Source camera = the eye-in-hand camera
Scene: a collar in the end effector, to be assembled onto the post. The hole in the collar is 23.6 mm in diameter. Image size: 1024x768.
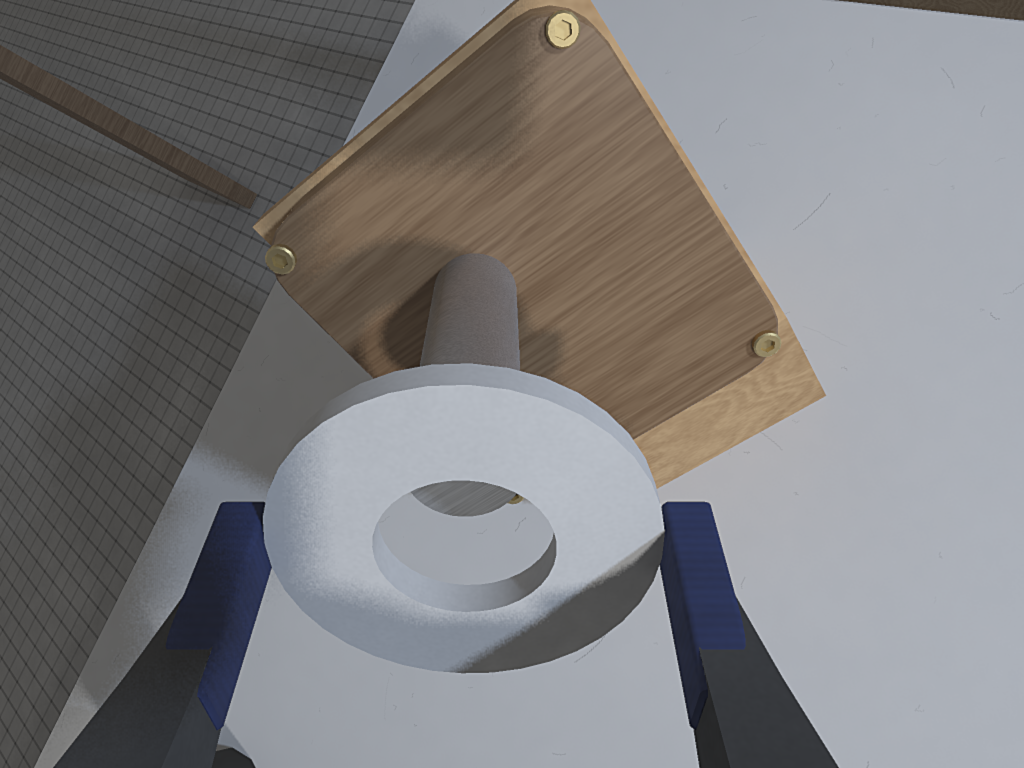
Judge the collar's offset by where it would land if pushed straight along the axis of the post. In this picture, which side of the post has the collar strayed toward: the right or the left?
It has strayed toward the right.
